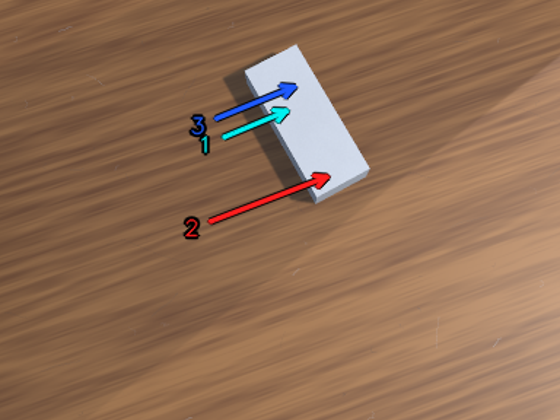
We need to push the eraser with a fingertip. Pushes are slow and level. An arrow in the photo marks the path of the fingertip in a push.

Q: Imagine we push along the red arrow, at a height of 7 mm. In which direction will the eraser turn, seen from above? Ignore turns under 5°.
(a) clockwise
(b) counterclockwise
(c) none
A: b
